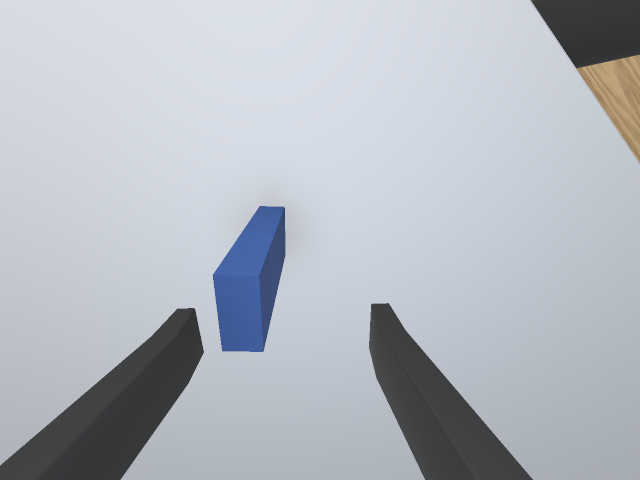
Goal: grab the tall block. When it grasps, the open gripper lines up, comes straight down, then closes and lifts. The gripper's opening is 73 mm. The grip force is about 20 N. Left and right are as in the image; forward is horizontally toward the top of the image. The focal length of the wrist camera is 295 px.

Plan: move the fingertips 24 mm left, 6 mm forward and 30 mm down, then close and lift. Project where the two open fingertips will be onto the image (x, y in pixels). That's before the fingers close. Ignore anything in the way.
[172, 283] and [314, 279]

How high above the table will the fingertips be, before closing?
83 mm

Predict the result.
It's held firmly, and lifts cleanly.
